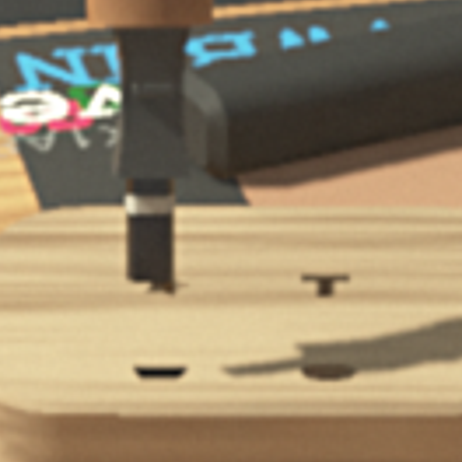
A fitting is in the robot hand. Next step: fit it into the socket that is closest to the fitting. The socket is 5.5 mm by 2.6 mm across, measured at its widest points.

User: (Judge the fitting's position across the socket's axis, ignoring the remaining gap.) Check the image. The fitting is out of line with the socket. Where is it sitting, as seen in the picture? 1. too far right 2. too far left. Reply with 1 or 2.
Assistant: 2

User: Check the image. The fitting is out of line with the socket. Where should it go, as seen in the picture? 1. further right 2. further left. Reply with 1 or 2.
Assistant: 1

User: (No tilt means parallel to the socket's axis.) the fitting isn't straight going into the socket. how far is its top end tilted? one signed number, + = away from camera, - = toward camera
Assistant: +19°
